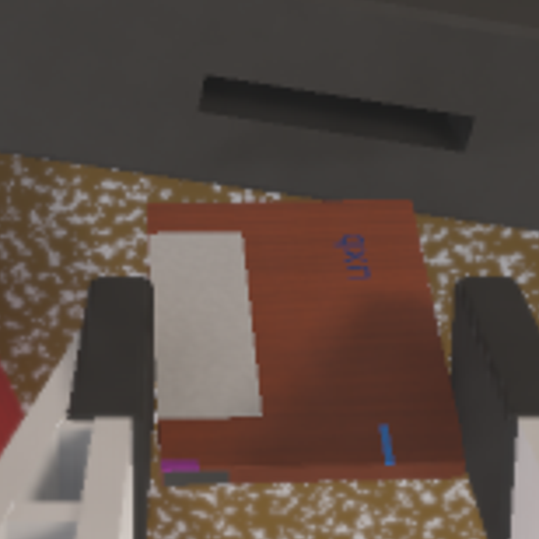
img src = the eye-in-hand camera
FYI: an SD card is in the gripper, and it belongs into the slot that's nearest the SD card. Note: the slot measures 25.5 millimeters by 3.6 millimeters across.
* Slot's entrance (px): (337,114)
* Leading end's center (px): (278,208)
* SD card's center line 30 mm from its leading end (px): (311,456)
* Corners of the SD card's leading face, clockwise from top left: (146,202), (411,197), (408,215), (146,220)
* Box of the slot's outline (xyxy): [197, 74, 475, 152]
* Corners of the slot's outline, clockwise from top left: (205,74), (475,117), (465,152), (197,111)
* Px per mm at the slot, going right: 11.0
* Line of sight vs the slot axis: 24°
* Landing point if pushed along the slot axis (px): (271,185)
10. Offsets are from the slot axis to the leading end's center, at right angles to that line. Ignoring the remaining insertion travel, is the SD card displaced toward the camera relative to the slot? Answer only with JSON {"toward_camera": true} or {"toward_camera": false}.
{"toward_camera": false}
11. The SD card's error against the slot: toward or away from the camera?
Away
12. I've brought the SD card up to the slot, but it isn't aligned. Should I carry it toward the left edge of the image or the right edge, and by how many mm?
The right edge, 7.9 mm
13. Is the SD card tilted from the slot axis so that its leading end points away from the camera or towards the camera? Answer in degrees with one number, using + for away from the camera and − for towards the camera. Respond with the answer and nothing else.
-14
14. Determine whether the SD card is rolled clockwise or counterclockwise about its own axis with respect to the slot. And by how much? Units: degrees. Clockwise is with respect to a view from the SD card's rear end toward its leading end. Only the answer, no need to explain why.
Counterclockwise, 11°
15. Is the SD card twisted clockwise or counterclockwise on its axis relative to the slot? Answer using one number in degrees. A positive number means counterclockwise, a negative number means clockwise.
11
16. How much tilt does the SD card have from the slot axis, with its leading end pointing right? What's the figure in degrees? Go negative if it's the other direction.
7
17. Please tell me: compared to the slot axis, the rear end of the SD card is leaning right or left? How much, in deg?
Left, 7°
